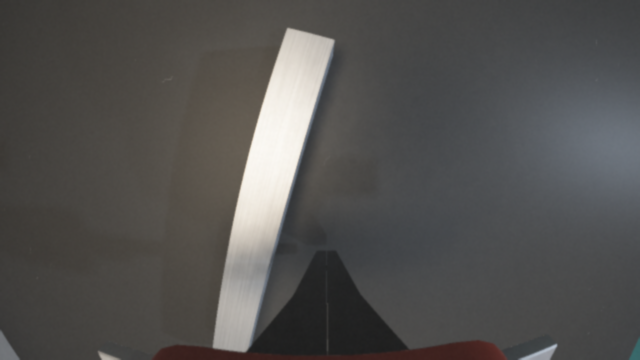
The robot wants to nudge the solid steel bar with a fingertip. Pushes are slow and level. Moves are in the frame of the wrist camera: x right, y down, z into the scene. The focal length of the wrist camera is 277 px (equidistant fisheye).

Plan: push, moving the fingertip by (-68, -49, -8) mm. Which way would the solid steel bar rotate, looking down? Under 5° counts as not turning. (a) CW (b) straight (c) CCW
c

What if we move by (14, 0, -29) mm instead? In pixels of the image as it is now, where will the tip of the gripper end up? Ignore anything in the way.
(362, 274)
